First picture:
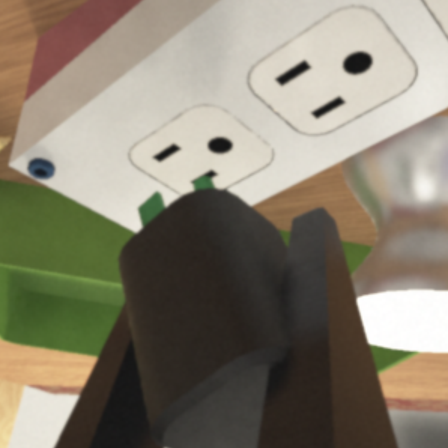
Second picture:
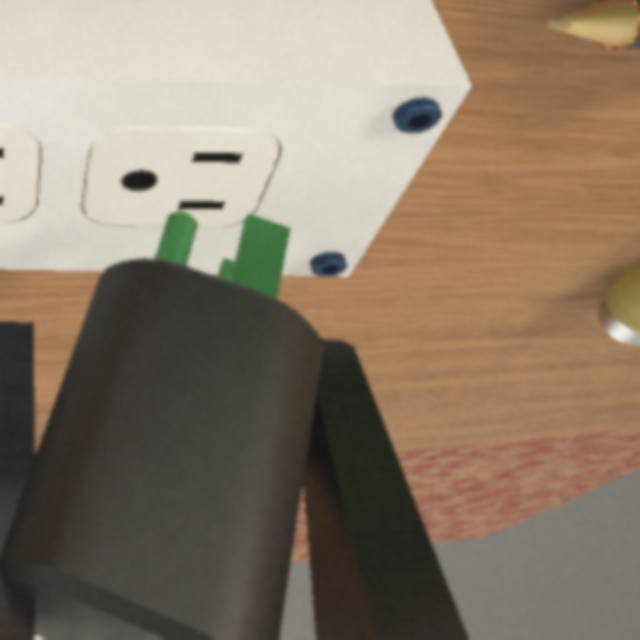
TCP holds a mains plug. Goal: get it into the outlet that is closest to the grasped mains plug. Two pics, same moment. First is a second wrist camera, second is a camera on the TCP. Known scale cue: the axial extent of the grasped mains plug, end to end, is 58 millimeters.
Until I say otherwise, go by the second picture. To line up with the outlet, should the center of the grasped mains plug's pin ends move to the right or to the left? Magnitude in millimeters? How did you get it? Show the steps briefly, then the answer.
Leading end at (221, 232), outlet at (176, 181)
Gap along the axis ≈ 9.5 mm
Pushed straight in, it lands at (212, 181)
Its miss has a component of 35.1 px to the right
Scale that way ≈ 6.48 px/mm
Offset = 35.1 / 6.48 = 5.4 mm
Answer: left, 5.4 mm

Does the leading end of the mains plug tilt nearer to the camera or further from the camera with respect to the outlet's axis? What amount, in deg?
further, 6 degrees

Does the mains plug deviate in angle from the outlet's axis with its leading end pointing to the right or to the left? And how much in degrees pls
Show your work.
Leading end at (221, 232)
50 mm back along its center line: (132, 575)
If it were straight, that would be at (288, 609)
The difference has a component of 148.6 px to the left
At about 9.01 px/mm, that's 148.6 / 9.01 = 16.5 mm
Its rear end leans asin(16.5 / 50) = 19° that way, so its leading end points to the right
Answer: right, 19 degrees

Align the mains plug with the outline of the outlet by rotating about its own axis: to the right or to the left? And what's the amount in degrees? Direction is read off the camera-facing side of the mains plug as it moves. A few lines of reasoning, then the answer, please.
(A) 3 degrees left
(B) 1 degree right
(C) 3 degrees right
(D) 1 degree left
Across its leading end, its midline runs from (168, 213) to (275, 251)
Matched to the outlet, that would run from (168, 215) to (276, 249)
So it's rolled about 3° to the right
Answer: A
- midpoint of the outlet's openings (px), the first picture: (201, 156)
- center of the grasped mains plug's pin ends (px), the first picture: (184, 199)
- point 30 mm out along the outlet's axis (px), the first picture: (199, 268)
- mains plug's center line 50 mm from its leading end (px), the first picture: (246, 380)
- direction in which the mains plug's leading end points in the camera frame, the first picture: [-0.28, -0.66, 0.69]
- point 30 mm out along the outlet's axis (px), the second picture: (202, 360)
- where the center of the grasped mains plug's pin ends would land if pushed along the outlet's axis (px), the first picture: (185, 167)

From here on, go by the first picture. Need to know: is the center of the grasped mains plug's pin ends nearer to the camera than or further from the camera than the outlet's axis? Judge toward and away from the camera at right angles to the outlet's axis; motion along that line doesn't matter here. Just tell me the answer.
further

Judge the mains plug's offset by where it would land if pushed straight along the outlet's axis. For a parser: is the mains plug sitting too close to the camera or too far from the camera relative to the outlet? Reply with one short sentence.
It is too far from the camera.

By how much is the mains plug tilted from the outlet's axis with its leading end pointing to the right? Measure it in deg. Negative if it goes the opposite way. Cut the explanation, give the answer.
-14

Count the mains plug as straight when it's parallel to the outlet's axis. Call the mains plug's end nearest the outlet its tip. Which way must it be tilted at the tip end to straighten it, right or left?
right
